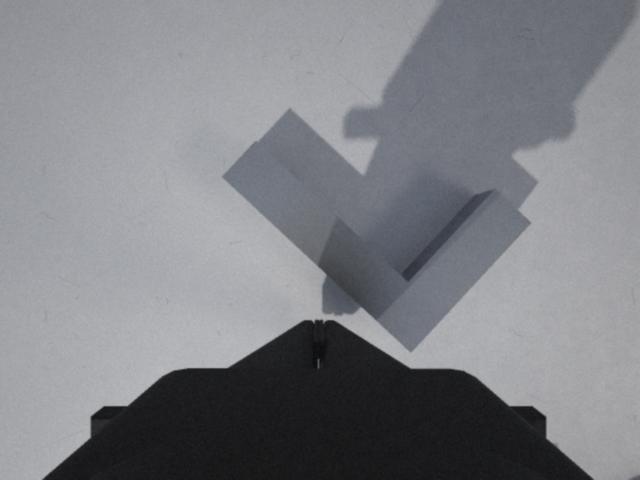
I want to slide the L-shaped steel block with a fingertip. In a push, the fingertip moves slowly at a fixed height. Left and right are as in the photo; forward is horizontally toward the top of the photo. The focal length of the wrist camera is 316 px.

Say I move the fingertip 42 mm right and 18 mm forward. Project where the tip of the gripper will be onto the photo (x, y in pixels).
(401, 300)

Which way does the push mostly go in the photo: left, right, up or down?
right

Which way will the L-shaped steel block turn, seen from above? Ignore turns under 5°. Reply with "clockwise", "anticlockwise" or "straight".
anticlockwise

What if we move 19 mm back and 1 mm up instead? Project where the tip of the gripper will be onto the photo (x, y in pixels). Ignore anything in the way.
(319, 373)
